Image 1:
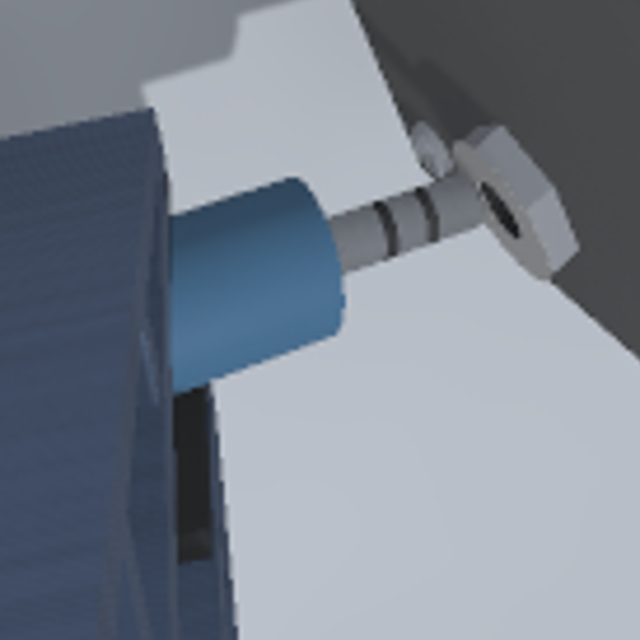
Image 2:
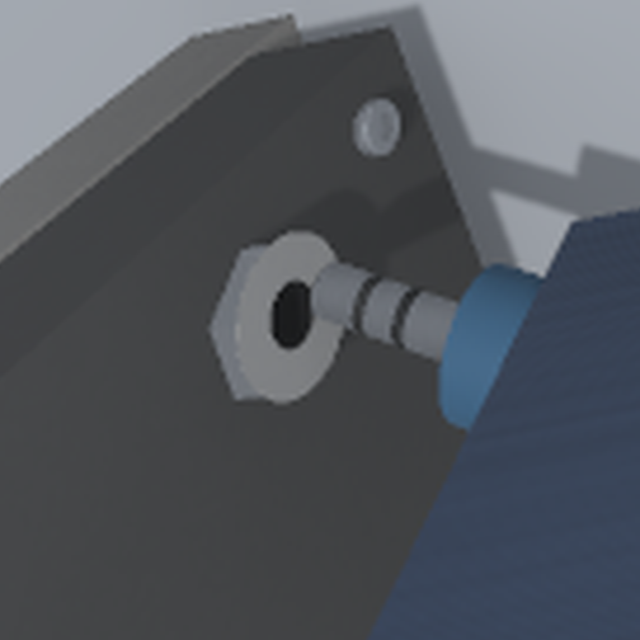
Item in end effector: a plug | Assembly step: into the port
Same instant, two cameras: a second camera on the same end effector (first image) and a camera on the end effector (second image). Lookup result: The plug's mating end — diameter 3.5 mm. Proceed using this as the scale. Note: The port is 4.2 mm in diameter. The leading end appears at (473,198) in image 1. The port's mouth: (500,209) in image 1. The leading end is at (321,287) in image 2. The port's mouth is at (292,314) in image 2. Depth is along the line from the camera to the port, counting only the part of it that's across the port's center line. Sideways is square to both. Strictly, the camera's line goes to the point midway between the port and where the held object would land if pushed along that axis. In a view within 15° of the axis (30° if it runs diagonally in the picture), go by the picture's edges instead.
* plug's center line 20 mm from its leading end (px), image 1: (234,281)
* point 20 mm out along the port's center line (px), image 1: (285,407)
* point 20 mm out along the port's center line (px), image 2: (497,293)
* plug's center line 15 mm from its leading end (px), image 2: (491,346)
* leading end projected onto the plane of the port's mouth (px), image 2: (315,288)
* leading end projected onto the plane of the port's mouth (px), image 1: (479,193)
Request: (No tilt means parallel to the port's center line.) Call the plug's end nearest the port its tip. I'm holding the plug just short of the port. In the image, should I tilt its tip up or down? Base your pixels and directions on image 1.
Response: Up
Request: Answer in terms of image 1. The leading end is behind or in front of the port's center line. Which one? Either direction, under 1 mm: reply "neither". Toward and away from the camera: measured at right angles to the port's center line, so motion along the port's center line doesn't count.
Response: behind
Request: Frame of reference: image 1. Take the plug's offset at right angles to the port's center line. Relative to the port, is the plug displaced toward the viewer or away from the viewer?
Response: Away from the viewer
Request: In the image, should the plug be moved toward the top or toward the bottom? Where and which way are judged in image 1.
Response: Bottom
